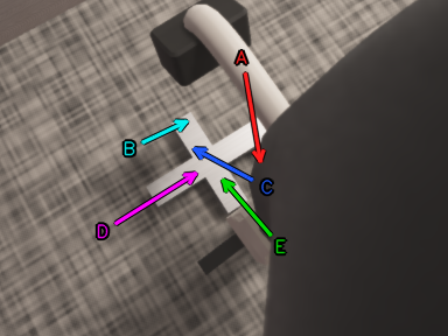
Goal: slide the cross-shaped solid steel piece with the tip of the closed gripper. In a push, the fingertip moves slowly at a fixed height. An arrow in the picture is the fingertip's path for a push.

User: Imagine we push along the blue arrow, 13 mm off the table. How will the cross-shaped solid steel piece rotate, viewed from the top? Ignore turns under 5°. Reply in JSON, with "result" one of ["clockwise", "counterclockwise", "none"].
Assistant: {"result": "counterclockwise"}
